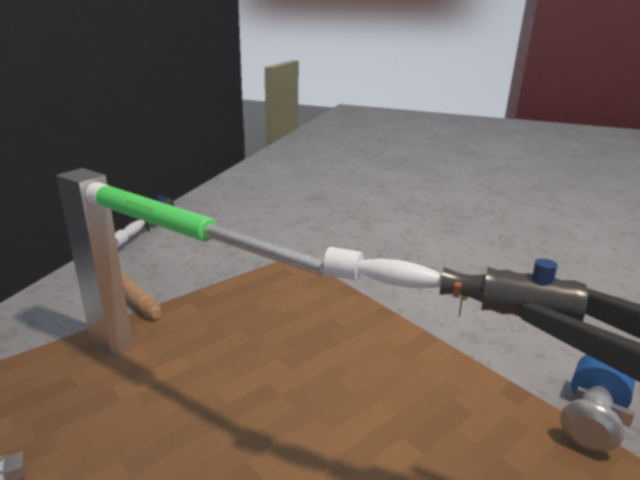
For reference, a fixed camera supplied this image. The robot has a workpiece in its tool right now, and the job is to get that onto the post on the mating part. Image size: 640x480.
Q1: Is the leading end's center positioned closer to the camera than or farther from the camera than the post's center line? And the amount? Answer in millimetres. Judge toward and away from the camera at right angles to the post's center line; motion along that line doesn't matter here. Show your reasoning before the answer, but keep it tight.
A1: Leading end at (327, 260), post at (324, 269)
Gap along the axis ≈ 1.7 mm
Pushed straight on, it lands at (323, 259)
Its miss has a component of 3.7 px closer to the camera
Scale that way ≈ 1.13 px/mm
Offset = 3.7 / 1.13 = 3.3 mm
So: closer, 3.3 mm

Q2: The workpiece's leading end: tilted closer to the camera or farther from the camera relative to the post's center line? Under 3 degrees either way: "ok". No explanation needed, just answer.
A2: closer

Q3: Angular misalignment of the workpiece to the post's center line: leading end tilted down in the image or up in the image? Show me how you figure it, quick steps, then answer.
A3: Leading end at (327, 260)
50 mm back along its center line: (455, 283)
If it were straight, that would be at (448, 300)
The difference has a component of 18.7 px up in the image
At about 2.79 px/mm, that's 18.7 / 2.79 = 6.7 mm
Its tail end leans asin(6.7 / 50) = 8° that way, so its leading end points down in the image
So: down
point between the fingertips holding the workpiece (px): (526, 293)
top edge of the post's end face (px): (326, 262)
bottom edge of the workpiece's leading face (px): (324, 275)
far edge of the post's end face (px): (327, 270)
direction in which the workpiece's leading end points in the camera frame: [-0.94, -0.15, 0.32]
